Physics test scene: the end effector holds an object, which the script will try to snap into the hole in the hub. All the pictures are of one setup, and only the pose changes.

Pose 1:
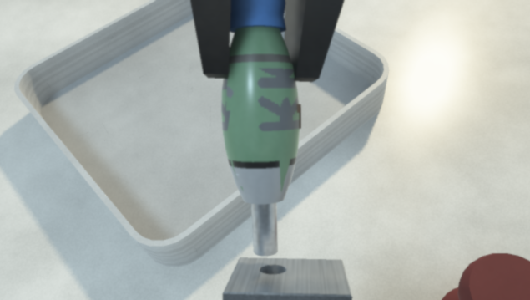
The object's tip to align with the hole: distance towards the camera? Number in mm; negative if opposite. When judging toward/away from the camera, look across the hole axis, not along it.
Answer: 1.5
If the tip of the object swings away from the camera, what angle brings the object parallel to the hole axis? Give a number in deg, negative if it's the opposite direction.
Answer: -2
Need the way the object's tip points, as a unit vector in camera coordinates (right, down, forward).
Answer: [0.02, 0.97, 0.24]
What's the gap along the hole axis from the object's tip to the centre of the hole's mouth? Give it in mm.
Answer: 2.8 mm

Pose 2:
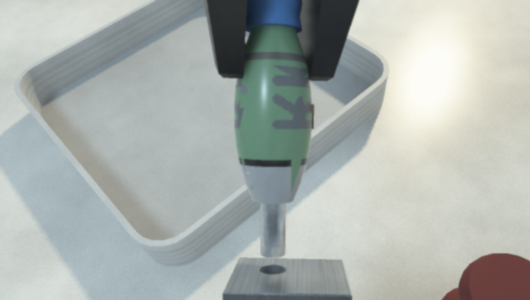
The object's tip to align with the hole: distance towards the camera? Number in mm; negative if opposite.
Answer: 0.0
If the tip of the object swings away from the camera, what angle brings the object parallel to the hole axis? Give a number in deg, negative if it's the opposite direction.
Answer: 0
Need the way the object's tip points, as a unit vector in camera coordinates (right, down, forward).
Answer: [-0.01, 0.98, 0.20]
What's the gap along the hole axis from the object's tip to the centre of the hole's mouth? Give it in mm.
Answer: 2.9 mm

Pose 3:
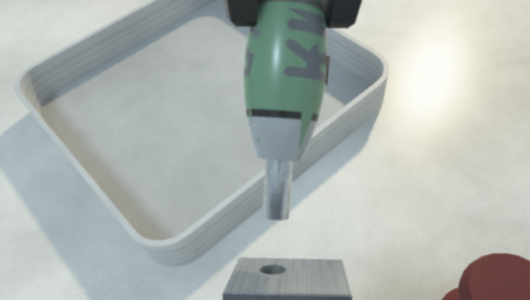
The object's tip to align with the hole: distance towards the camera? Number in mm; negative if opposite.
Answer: -3.0
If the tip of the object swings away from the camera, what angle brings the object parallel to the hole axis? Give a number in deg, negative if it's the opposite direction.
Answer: 2
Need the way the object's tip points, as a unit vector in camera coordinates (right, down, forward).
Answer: [-0.07, 0.98, 0.17]
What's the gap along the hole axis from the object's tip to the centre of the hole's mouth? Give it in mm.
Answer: 10.2 mm

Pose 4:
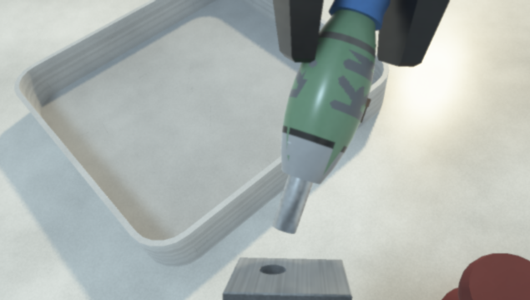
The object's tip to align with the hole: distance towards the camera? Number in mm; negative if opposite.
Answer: 1.2
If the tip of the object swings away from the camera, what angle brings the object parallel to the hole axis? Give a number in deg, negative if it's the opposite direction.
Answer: 2
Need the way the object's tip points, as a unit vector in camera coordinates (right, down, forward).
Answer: [-0.32, 0.94, 0.14]
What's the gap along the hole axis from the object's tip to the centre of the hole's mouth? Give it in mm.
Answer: 7.0 mm

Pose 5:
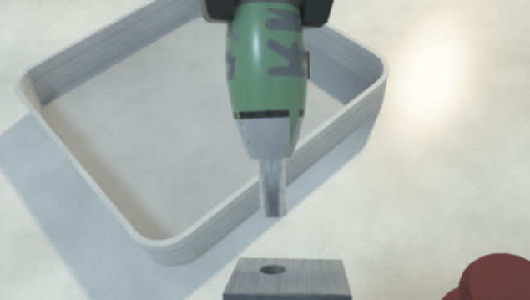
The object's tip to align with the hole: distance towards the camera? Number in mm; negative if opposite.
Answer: -1.5
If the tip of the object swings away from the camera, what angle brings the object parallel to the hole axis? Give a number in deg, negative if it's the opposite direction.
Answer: 0
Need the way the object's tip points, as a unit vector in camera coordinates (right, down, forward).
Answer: [0.04, 0.98, 0.20]
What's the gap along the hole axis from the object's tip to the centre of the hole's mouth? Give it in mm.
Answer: 10.3 mm

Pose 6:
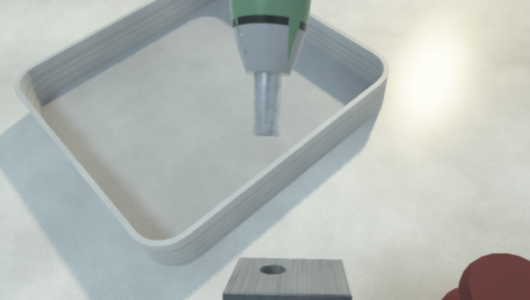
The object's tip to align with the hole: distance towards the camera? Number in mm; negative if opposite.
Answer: -0.9
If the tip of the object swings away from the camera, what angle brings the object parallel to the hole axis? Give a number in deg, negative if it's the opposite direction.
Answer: 1
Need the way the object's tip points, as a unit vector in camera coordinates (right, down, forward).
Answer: [-0.04, 0.98, 0.19]
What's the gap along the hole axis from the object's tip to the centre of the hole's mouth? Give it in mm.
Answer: 23.5 mm

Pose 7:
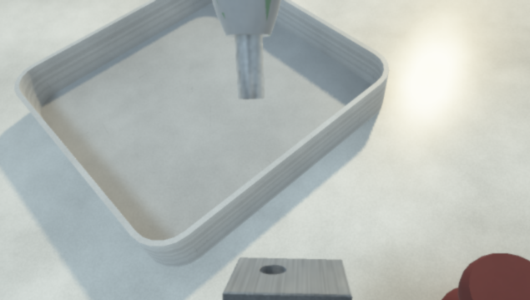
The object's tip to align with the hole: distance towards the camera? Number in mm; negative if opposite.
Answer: 1.8
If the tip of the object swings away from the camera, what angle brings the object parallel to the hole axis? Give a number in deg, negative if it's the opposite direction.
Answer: -6
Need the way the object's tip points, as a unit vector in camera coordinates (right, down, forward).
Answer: [0.02, 0.95, 0.30]
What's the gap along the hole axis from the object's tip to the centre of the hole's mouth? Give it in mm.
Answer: 29.5 mm
